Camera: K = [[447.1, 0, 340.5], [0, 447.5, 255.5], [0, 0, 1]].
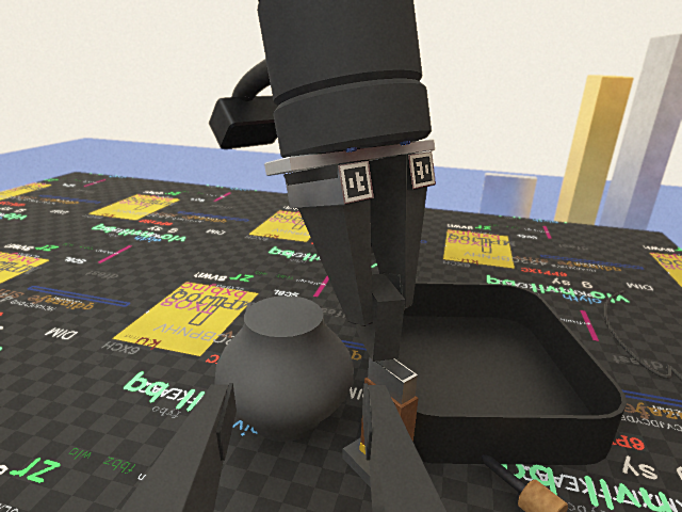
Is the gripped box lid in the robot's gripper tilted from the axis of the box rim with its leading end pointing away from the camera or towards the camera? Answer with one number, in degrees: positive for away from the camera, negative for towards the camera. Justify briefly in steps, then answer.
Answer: Leading end at [376, 344]
30 mm back along its center line: [380, 293]
If it were straight, that would be at [379, 294]
The difference has a component of 0.5 px away from the camera
At about 0.94 px/mm, that's 0.5 / 0.94 = 0.5 mm
Its top leans asin(0.5 / 30) = 1° that way, so its leading end points towards the camera
So: -1
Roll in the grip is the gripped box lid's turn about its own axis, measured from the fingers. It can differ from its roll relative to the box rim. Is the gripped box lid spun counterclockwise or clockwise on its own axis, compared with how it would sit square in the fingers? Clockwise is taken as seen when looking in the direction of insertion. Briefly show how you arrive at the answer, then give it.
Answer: Across its leading end, its midline runs from [363, 345] to [388, 342]
Square in the fingers, that would run from [366, 348] to [385, 339]
So it's rolled about 25° clockwise
So: Clockwise
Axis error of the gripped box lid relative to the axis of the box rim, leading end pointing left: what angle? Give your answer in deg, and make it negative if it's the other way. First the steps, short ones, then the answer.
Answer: Leading end at [376, 344]
30 mm back along its center line: [380, 293]
If it were straight, that would be at [379, 294]
The difference has a component of 1.0 px right
At about 1.99 px/mm, that's 1.0 / 1.99 = 0.5 mm
Its top leans asin(0.5 / 30) = 1° that way, so its leading end points left
So: 1
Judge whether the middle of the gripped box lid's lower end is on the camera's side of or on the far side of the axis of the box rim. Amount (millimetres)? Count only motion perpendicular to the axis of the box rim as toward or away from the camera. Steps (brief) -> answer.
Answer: Leading end at [376, 344], box rim at [392, 365]
Gap along the axis ≈ 7.2 mm
Pushed straight on, it lands at [375, 355]
Its miss has a component of 8.6 px away from the camera
Scale that way ≈ 1.15 px/mm
Offset = 8.6 / 1.15 = 7.5 mm
So: Far side, 7.5 mm
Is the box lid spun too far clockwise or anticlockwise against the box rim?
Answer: clockwise
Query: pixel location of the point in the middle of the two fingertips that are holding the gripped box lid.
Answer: [381, 314]
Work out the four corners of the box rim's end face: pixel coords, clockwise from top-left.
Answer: [369, 356], [382, 350], [417, 375], [403, 382]
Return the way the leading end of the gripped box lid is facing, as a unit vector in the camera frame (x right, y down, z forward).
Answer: [-0.05, 0.92, 0.39]
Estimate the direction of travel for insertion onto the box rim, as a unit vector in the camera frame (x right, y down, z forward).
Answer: [-0.03, 0.92, 0.40]
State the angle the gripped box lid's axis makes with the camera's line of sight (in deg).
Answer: 57°
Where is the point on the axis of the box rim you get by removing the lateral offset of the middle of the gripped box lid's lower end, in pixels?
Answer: [393, 354]
